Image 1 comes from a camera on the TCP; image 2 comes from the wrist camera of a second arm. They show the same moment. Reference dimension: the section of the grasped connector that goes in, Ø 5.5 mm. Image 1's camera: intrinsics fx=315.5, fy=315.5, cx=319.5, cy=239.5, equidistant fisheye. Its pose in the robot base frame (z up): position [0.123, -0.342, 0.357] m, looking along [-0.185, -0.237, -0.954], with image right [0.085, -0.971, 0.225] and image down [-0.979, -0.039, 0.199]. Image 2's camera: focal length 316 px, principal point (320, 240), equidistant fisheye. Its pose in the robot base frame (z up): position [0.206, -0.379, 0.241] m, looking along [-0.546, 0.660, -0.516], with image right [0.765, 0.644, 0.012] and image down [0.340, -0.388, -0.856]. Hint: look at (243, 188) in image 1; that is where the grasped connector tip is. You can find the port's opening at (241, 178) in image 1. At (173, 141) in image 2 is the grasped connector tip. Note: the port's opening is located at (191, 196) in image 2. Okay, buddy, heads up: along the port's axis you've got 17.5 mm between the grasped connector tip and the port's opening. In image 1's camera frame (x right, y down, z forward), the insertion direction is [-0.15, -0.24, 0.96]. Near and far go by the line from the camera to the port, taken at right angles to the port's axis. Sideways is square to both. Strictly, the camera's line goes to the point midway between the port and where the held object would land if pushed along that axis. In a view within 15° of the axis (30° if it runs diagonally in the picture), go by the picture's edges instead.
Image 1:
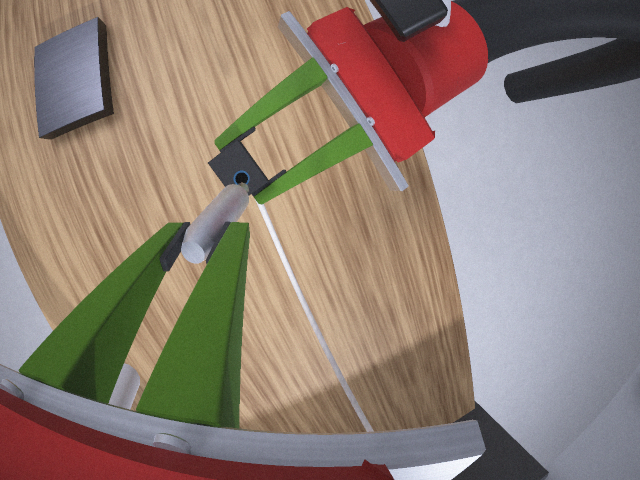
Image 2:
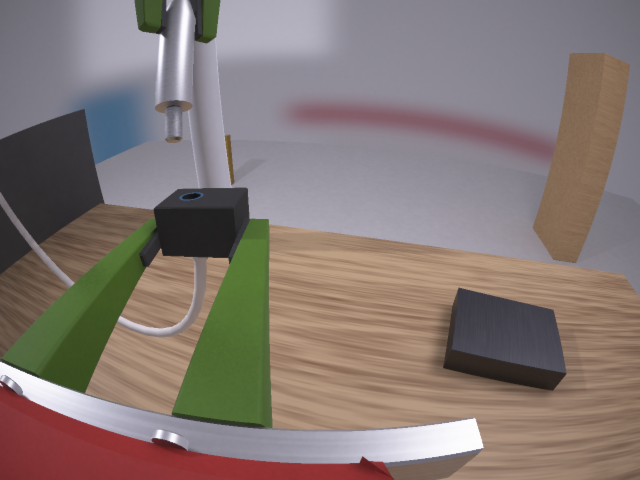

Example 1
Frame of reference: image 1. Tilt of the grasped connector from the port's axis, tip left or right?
right

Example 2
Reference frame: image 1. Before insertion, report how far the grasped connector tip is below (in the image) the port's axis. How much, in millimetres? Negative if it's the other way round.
3

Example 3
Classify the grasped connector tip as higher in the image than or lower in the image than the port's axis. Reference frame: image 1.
lower

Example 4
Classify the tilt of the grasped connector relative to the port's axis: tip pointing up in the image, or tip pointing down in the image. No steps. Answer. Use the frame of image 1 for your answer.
up

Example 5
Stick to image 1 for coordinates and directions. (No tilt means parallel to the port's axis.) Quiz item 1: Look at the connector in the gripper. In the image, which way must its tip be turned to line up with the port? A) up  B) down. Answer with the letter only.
B

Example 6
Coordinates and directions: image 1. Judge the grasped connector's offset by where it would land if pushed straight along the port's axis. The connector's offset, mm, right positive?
2 mm

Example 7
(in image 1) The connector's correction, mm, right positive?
-2 mm
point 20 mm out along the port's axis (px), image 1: (237, 181)
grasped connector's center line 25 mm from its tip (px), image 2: (174, 67)
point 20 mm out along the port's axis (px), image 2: (184, 132)
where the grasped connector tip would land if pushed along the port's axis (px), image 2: (180, 196)
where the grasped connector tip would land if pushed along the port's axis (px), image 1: (246, 185)
